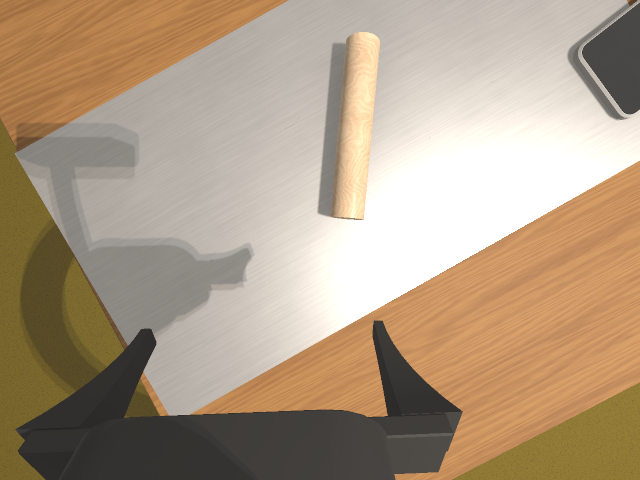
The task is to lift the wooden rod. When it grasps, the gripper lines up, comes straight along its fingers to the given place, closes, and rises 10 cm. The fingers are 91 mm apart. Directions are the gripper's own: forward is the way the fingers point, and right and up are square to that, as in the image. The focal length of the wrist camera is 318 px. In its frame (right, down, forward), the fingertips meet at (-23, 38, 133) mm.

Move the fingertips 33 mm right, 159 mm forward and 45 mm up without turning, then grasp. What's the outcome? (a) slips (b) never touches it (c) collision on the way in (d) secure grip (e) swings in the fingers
d
